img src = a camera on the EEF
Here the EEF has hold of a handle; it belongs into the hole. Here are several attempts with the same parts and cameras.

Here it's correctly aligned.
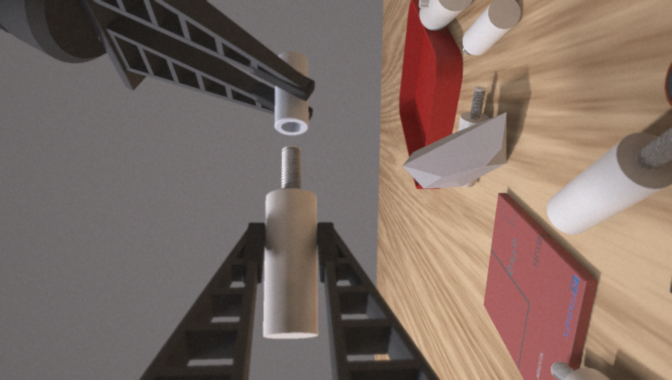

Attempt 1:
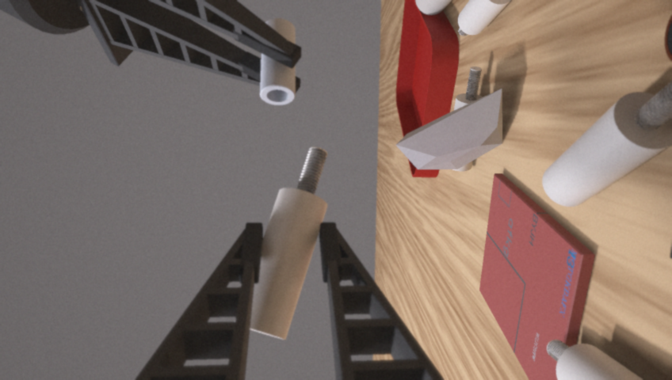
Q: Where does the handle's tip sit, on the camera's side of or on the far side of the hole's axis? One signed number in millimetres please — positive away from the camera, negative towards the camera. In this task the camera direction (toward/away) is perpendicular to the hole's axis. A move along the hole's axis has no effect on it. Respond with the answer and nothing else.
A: 8.6
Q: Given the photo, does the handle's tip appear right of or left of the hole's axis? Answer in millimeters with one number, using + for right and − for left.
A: 16.9
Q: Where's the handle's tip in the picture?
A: [318, 151]
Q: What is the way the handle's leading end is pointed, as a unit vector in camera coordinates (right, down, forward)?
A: [0.27, -0.90, 0.33]

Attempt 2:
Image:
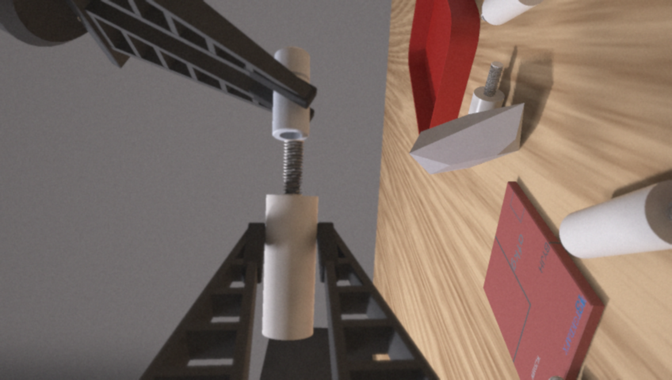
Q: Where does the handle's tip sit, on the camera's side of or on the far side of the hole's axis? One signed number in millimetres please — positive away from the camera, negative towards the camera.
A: -0.1
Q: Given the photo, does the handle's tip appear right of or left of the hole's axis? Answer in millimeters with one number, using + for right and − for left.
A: 1.4
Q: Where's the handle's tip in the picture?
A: [294, 140]
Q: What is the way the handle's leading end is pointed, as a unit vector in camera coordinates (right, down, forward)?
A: [0.03, -1.00, 0.03]

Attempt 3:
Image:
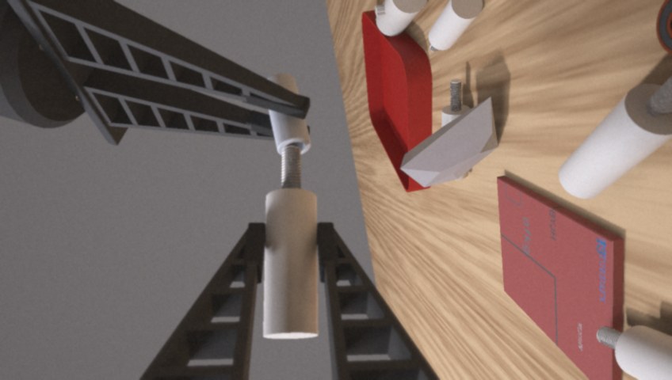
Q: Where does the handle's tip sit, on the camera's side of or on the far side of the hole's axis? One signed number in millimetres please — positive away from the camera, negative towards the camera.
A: -0.5
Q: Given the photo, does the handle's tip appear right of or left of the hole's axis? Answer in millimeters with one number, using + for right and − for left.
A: -1.4
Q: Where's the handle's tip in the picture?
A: [291, 149]
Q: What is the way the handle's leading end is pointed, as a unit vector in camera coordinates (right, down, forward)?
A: [-0.03, -0.92, 0.38]

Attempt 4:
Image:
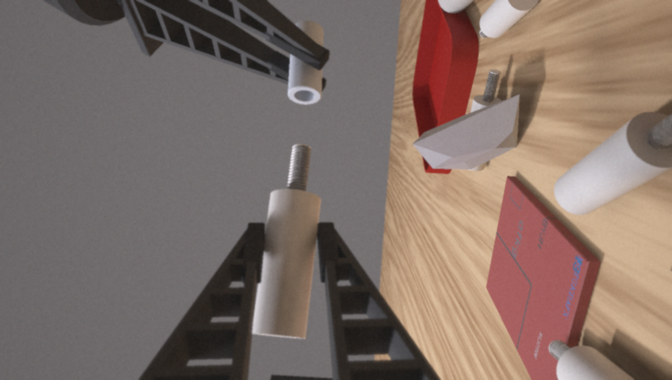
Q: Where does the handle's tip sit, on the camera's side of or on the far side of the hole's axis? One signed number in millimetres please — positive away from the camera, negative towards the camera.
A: 0.4
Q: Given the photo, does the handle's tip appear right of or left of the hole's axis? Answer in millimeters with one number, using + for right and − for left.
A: 0.0
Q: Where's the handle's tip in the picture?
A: [302, 147]
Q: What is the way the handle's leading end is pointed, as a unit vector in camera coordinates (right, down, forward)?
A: [0.09, -0.94, 0.32]

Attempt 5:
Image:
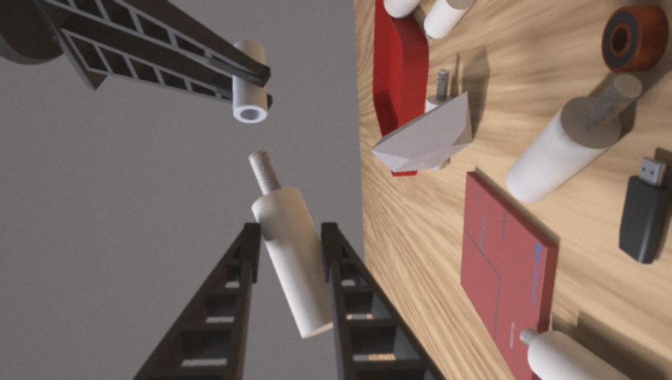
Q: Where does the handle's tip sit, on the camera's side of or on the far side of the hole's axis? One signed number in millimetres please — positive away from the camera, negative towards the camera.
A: -0.6
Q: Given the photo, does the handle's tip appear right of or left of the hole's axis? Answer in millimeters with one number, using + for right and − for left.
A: 2.3
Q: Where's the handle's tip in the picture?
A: [257, 155]
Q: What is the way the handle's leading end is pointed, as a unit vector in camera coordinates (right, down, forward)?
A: [-0.39, -0.86, 0.33]

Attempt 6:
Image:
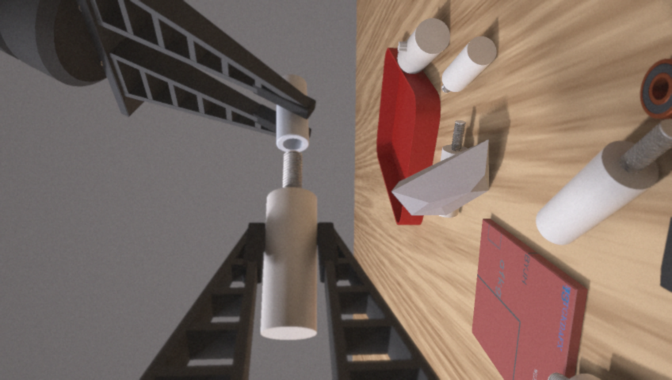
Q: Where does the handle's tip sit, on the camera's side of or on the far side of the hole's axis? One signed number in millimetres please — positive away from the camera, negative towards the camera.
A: -4.4
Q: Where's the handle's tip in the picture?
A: [293, 155]
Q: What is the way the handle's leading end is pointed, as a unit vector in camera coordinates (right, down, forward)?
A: [-0.02, -0.87, 0.49]
